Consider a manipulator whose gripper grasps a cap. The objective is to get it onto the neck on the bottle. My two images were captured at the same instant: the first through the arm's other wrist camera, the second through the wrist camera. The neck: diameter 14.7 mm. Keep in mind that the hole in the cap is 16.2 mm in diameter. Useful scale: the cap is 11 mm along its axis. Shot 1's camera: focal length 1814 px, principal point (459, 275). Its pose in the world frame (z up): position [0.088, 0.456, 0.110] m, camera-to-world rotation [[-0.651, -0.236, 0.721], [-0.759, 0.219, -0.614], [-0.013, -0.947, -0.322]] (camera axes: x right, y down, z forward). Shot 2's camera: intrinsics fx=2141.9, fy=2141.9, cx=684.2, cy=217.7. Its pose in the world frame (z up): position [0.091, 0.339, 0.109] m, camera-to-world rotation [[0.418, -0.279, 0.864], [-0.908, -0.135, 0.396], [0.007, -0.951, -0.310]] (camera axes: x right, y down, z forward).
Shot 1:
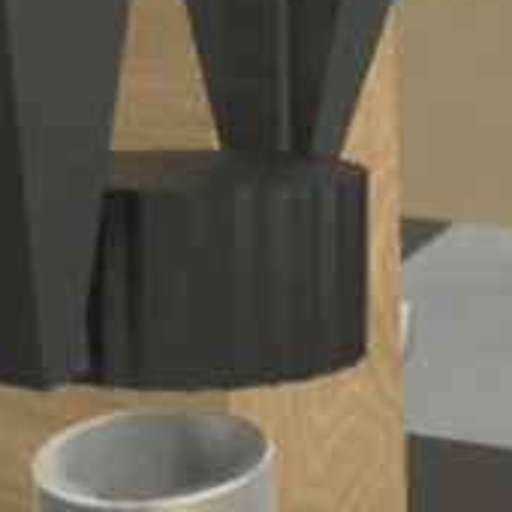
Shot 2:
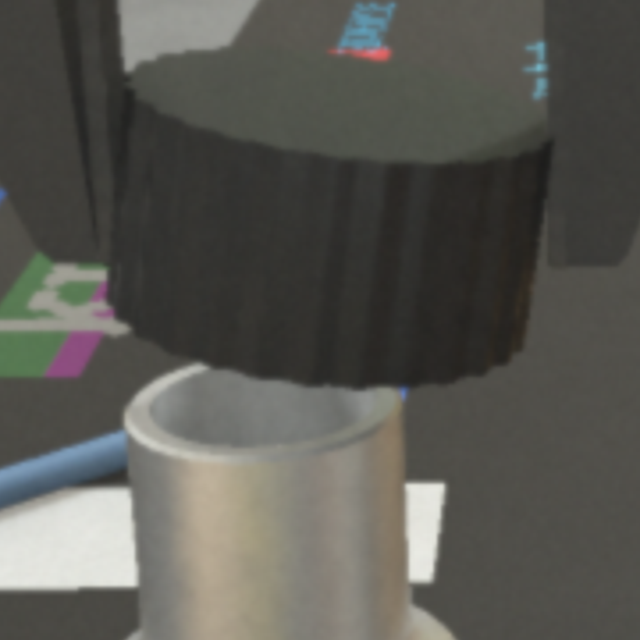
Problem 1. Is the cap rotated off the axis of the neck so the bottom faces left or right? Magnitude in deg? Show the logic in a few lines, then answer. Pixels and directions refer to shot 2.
Bottom at (319, 311)
10 mm back along its center line: (341, 127)
If it were straight, that would be at (310, 127)
The difference has a component of 31.0 px right
At about 19.86 px/mm, that's 31.0 / 19.86 = 1.6 mm
Its upper end leans asin(1.6 / 10) = 9° that way, so its bottom points left
Answer: 9° left
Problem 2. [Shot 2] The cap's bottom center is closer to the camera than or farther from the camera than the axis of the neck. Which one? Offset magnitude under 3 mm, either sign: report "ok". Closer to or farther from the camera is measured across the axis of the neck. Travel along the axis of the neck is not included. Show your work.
Shot 2: bottom at (319, 311), neck at (264, 401)
Shot 1: bottom at (192, 350), neck at (152, 451)
Let g be the gap along the axis, d the offset away from shot 2's camera, and s the offset to the right in shot 2
s ≈ 3.1 mm
In shot 2 it looks 4.5 mm out along the axis: 0.92 g + 0.38 d - 0.01 s = 4.5
In shot 1 it looks 2.9 mm across the axis (right is positive): -0.91 d + 0.41 s = 2.9
Solving: g = 5.7 mm, d = -1.8 mm
Answer: ok
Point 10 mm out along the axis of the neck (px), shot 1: (141, 298)
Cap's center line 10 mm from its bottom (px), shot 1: (191, 191)
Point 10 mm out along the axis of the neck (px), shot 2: (254, 224)
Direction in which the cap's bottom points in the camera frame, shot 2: [-0.16, 0.95, 0.27]
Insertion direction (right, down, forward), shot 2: [-0.01, 0.95, 0.31]
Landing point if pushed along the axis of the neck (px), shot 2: (324, 409)
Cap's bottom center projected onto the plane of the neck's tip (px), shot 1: (197, 433)
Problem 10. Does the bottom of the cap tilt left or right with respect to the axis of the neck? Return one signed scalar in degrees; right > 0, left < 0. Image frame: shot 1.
-3
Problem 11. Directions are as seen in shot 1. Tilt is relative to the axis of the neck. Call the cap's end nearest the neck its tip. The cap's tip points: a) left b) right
a
